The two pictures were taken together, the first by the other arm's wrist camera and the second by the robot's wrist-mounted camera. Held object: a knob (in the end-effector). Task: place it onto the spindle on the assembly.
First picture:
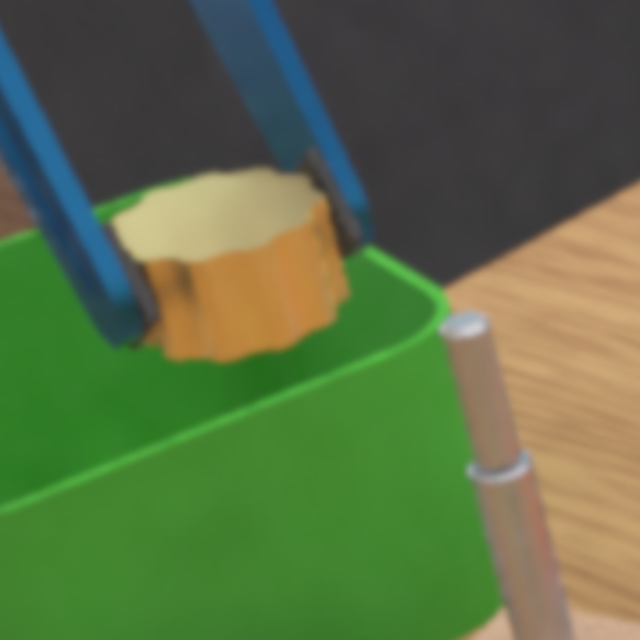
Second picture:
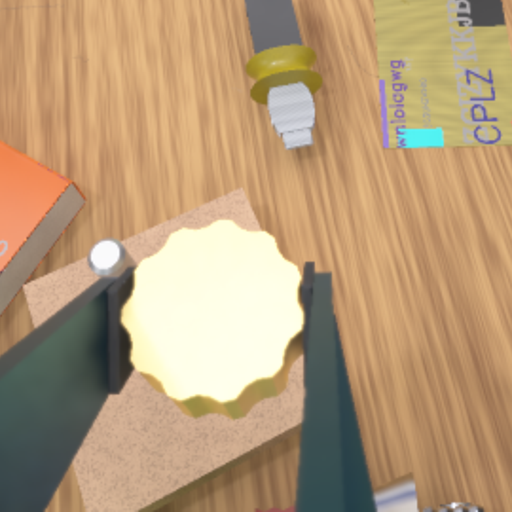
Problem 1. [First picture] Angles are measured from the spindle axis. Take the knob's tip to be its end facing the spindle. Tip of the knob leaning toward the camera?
No
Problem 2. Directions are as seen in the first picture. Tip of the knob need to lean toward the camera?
Yes
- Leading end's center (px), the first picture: (245, 310)
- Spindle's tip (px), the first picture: (463, 319)
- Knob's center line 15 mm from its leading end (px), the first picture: (218, 220)
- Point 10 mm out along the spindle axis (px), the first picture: (448, 260)
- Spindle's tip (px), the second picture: (105, 254)
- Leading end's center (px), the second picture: (224, 331)
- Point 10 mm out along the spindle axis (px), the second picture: (92, 239)
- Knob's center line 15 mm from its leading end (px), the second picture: (214, 307)
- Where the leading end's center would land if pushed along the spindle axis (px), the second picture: (229, 339)
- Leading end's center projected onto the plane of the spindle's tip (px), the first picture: (259, 353)
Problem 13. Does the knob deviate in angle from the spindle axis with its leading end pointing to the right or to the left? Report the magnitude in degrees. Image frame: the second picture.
Right, 1 degree
